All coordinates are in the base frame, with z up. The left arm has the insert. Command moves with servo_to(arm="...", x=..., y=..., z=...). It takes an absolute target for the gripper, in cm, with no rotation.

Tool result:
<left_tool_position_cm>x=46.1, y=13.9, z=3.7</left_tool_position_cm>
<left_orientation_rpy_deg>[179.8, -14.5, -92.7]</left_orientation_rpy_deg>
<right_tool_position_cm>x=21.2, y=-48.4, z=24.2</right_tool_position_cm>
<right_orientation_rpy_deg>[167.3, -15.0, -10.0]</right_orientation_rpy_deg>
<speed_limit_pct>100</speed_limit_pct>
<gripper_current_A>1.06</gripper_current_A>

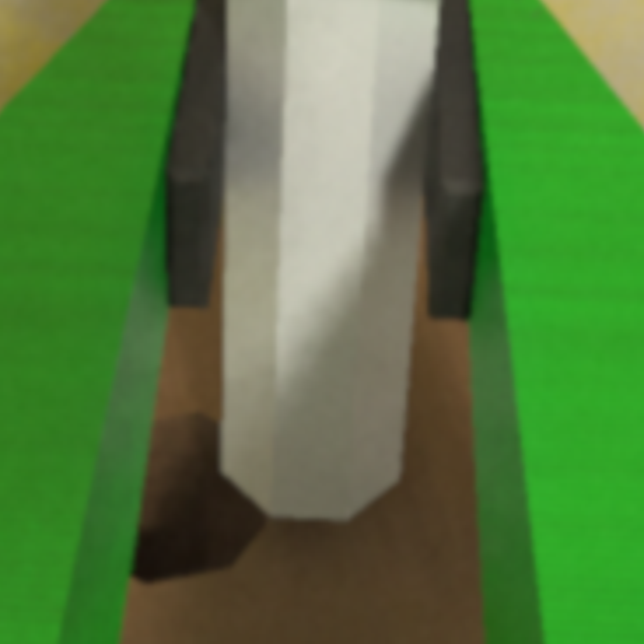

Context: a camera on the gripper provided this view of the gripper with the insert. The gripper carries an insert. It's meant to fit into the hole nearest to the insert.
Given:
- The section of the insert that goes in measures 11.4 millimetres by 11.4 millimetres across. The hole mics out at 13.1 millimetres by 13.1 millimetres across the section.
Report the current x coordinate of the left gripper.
46.1

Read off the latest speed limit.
100%
